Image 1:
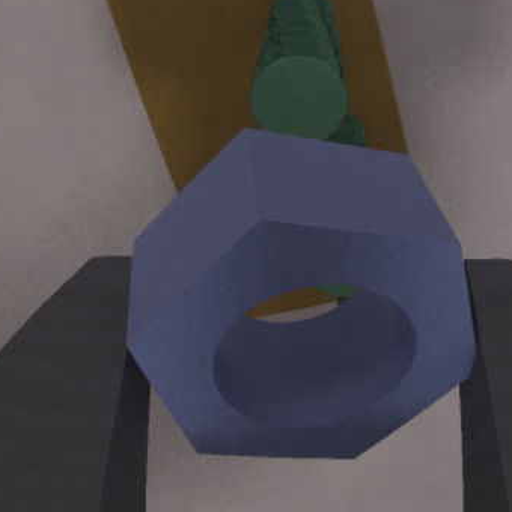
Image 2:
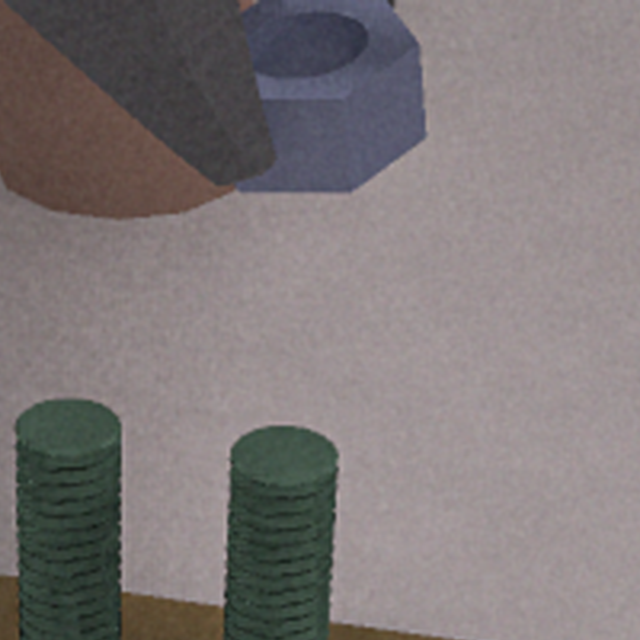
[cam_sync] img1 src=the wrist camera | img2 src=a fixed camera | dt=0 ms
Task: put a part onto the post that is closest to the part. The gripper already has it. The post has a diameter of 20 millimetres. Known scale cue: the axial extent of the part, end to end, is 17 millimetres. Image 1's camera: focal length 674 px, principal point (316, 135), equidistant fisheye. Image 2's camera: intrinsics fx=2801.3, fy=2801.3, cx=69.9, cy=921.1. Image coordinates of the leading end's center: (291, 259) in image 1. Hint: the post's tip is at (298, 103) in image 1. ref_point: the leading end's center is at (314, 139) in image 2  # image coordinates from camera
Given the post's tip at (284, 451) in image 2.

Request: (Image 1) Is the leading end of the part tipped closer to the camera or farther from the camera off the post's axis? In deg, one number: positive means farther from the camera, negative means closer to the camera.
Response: -4
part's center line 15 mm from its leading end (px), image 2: (305, 56)
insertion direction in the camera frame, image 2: [0.01, 0.77, 0.64]
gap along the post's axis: 59 mm
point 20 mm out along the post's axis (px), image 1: (296, 144)
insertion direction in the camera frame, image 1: [-0.01, -0.40, 0.92]
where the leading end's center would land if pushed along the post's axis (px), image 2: (298, 455)
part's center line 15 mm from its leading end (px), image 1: (313, 349)
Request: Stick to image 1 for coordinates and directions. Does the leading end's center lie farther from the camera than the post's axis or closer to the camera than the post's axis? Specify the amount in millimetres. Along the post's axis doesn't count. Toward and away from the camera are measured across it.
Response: closer, 3 mm
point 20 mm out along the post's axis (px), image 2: (289, 350)
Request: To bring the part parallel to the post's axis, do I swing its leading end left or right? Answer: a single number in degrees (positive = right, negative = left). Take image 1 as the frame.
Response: 10
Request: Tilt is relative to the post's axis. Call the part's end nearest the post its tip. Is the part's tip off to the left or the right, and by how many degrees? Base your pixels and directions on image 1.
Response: The left, 10°
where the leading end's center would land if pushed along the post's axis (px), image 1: (298, 90)
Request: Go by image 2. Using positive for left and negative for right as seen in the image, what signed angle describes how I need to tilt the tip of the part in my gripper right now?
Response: 8°
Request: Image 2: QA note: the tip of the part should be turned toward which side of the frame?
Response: Left
